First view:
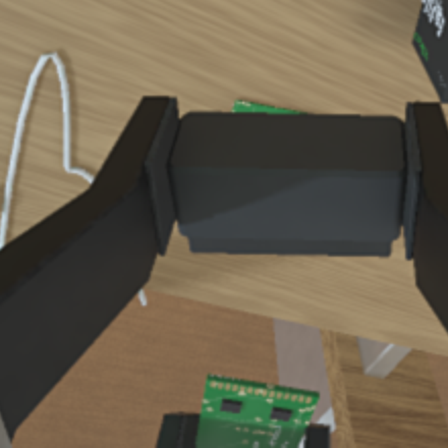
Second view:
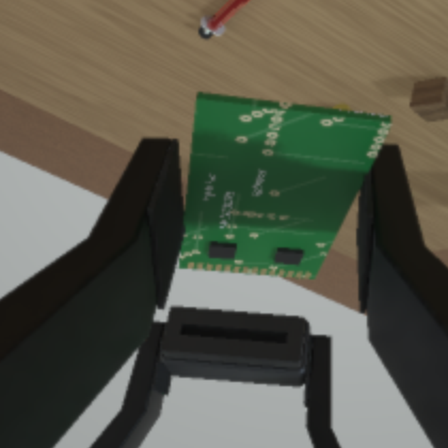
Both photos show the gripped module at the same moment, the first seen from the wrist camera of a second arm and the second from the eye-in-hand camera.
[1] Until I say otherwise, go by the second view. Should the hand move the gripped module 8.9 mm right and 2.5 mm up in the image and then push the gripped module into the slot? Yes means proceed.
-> No. That move goes the wrong way. Tilt the gripped module's back end 10° left and 3° down in the image, pivoting on its tip. Turn it 3° clockwise, as seen from its back end. Shift the gripped module 8.9 mm left and 2.5 mm up in the image. Then guide it straight in.
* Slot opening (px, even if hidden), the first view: [292, 229]
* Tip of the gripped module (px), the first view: [263, 385]
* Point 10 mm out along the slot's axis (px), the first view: [293, 257]
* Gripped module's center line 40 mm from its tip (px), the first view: [247, 439]
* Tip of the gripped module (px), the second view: [248, 270]
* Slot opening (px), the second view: [234, 333]
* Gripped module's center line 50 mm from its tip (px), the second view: [280, 160]
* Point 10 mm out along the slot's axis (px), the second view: [231, 324]
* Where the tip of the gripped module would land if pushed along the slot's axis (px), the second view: [262, 343]
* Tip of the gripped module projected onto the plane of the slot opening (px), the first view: [249, 236]
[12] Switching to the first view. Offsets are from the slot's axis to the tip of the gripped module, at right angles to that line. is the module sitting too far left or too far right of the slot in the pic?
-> too far left
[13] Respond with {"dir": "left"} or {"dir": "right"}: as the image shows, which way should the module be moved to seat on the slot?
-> {"dir": "right"}
